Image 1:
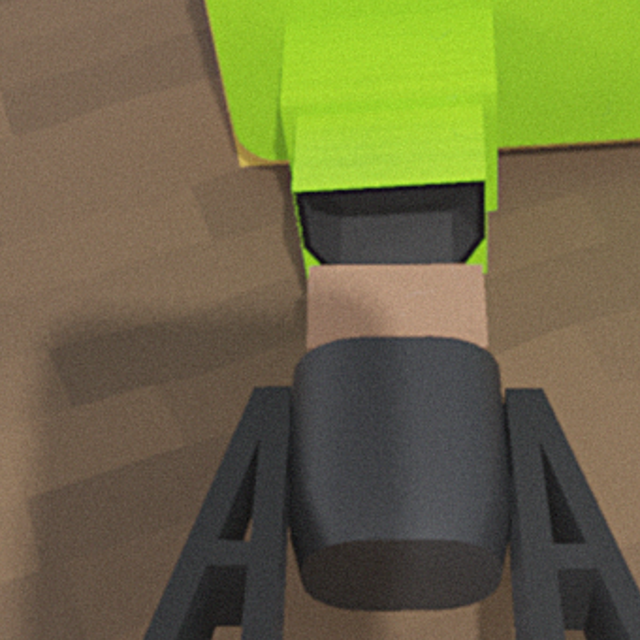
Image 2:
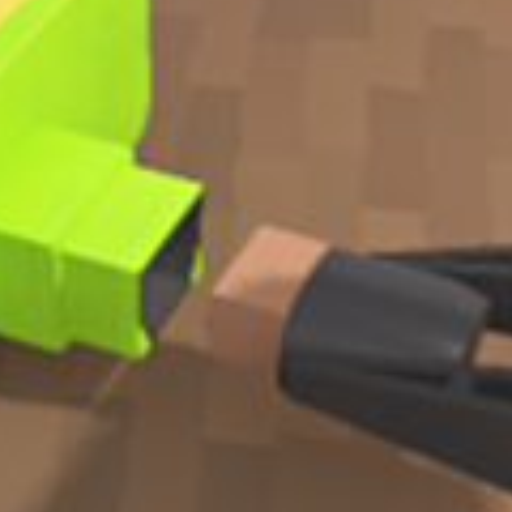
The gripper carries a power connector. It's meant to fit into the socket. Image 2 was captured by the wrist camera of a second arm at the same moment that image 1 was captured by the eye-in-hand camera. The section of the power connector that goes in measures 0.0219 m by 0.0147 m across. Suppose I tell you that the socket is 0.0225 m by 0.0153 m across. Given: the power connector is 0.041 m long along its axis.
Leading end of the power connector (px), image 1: (393, 301)
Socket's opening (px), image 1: (393, 233)
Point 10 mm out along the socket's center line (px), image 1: (393, 289)
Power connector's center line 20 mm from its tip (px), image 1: (397, 428)
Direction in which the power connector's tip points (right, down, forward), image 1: [0.01, -0.86, 0.51]
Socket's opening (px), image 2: (171, 272)
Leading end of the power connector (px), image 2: (231, 295)
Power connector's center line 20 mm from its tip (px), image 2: (344, 330)
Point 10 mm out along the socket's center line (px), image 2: (225, 288)
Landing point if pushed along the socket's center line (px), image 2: (171, 277)
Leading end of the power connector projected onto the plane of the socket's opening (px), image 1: (393, 239)
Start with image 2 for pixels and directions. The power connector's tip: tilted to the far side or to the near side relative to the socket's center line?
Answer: Near side
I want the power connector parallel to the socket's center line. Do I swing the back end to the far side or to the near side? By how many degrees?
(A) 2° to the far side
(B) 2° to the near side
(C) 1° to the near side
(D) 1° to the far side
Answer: B
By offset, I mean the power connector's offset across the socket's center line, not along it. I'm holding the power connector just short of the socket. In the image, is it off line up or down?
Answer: down
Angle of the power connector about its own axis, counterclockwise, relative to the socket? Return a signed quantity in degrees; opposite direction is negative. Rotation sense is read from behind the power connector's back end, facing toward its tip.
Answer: -5
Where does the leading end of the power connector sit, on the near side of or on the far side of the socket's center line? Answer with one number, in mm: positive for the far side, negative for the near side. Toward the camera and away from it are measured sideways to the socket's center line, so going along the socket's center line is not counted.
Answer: 0.7
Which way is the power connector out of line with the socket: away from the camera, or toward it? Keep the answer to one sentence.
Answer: It is out of line away from the camera.
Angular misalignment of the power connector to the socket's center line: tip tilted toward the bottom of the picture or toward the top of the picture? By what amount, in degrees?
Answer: 1° up
